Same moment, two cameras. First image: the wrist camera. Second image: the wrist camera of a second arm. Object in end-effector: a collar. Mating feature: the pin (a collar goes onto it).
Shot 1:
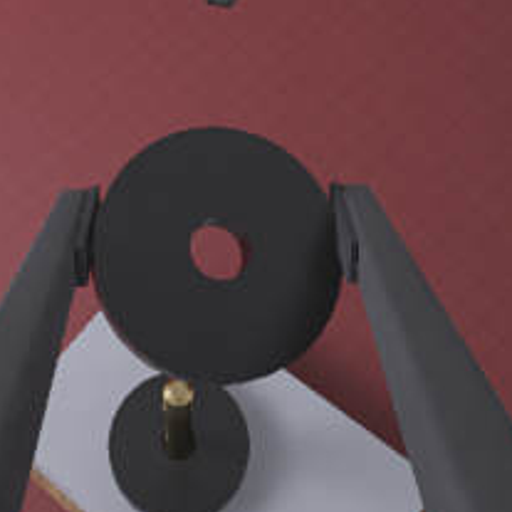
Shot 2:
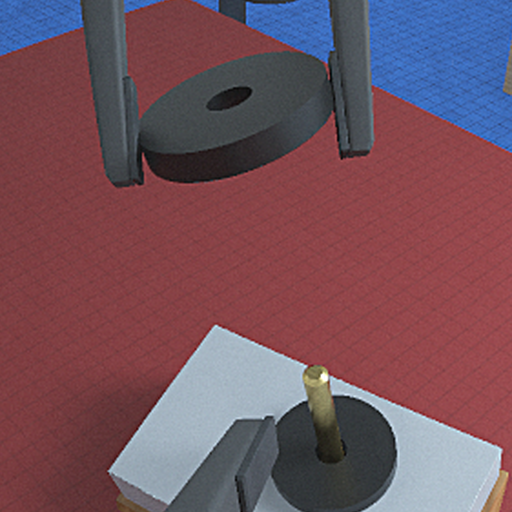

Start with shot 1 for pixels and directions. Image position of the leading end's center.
(212, 255)
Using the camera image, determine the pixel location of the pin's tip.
(178, 389)
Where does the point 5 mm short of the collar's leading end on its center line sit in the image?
(218, 250)
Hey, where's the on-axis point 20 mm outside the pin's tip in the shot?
(178, 362)
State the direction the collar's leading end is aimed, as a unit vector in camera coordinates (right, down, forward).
[-0.17, 0.39, 0.91]
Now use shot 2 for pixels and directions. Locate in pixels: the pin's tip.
(314, 372)
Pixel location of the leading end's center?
(240, 127)
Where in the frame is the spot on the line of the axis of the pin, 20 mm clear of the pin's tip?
(306, 332)
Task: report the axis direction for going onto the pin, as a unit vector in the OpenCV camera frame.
[-0.03, 0.62, 0.79]
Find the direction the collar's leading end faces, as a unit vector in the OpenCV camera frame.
[0.19, 0.77, 0.61]
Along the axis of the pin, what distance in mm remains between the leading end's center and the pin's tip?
90.0 mm
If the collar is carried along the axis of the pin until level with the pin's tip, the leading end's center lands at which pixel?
(290, 358)
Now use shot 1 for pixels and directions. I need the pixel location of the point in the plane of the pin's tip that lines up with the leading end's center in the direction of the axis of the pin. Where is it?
(202, 415)
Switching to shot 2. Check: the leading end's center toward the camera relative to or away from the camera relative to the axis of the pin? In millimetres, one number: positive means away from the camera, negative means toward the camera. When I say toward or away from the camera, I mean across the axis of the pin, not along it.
6.7
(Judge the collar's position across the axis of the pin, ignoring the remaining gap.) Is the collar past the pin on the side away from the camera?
Yes
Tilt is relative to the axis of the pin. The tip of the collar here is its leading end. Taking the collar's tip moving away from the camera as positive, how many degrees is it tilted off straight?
-16.5°
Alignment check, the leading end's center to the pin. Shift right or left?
Right
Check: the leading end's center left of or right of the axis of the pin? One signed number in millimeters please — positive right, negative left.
-5.7
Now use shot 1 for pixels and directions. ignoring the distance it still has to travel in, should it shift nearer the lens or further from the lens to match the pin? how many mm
further from the lens, 6.2 mm
